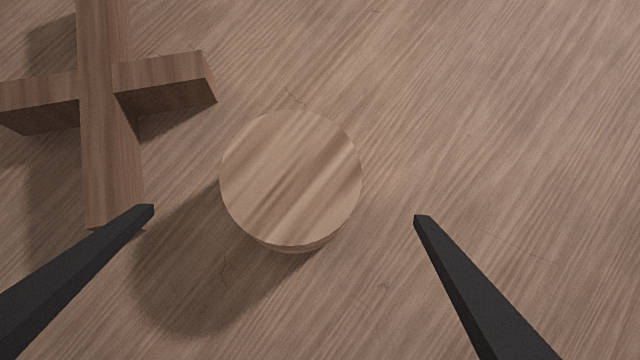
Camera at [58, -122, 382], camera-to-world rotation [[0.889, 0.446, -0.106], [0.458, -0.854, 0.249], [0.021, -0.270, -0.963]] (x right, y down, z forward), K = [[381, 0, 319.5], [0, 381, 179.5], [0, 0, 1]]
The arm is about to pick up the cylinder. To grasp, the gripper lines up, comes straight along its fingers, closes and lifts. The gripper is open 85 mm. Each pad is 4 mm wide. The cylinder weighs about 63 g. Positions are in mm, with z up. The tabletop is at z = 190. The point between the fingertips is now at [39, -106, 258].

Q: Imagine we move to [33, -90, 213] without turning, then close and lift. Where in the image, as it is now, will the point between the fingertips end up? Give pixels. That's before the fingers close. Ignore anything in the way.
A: [295, 194]

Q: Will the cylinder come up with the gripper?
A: Yes
